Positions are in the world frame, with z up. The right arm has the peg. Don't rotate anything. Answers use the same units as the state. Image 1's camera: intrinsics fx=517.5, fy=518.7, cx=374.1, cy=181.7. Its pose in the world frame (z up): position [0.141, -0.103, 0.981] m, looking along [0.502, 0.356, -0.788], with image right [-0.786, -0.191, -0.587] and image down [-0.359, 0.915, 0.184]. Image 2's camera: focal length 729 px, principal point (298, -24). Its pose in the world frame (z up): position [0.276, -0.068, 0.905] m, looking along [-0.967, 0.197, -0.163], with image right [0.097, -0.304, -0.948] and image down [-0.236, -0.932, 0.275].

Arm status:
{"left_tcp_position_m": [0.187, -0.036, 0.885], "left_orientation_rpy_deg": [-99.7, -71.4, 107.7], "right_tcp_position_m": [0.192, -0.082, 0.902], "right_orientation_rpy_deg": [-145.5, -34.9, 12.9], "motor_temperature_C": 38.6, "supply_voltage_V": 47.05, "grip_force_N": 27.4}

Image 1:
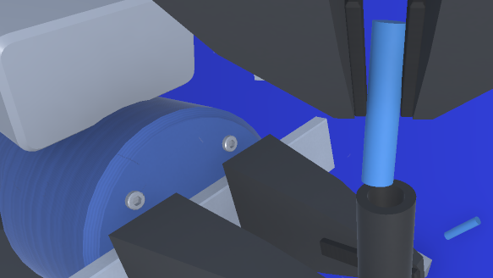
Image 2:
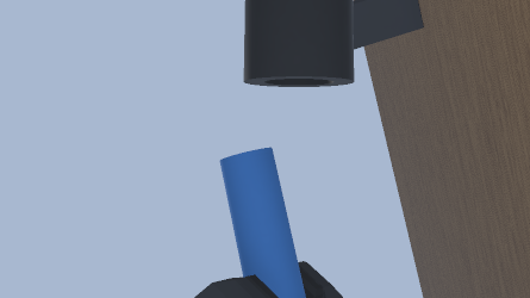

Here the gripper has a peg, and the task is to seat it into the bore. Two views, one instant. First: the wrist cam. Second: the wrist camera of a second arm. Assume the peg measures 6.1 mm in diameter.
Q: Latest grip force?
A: 27.4 N

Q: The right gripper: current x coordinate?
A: 0.192
